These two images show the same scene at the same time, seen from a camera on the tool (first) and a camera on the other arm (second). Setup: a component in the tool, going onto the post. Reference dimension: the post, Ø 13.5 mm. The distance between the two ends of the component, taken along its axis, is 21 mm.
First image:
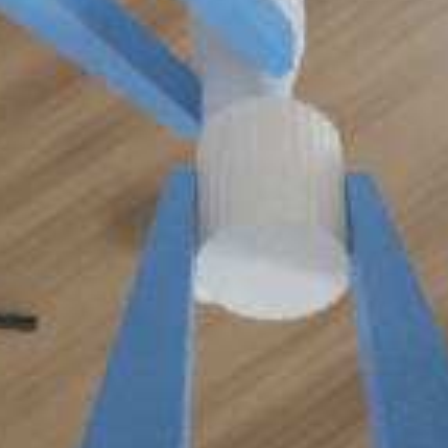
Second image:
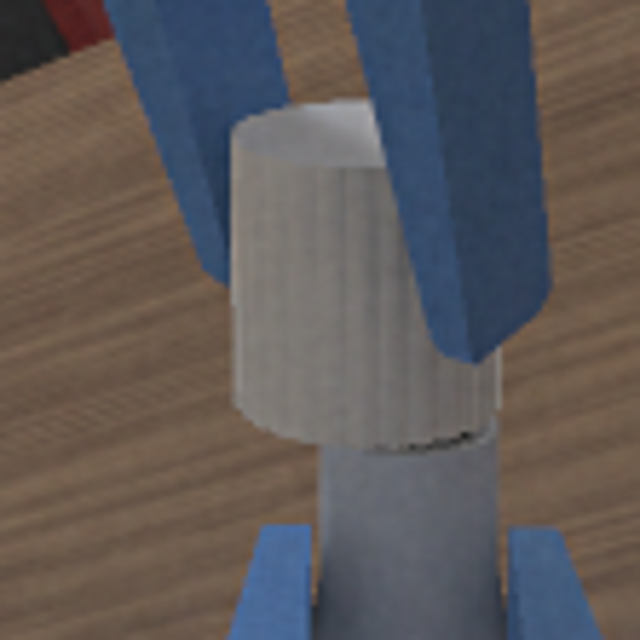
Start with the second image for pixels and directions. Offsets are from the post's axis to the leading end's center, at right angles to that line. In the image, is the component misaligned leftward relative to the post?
Yes
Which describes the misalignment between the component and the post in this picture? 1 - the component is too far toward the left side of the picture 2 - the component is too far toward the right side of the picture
1
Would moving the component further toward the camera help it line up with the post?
Yes
